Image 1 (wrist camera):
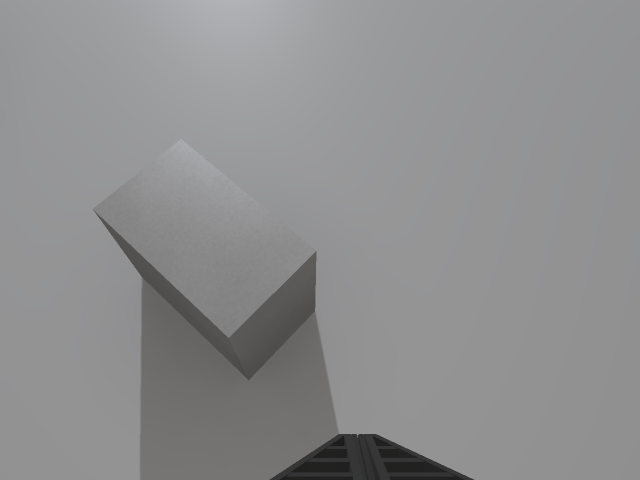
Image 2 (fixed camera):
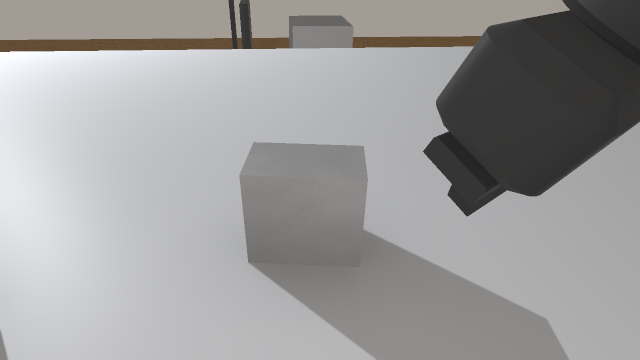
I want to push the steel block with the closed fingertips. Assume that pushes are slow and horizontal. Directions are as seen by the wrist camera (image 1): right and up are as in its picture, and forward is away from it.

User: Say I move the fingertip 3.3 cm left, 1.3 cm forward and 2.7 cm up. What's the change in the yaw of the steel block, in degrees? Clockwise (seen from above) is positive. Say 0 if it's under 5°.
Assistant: 14
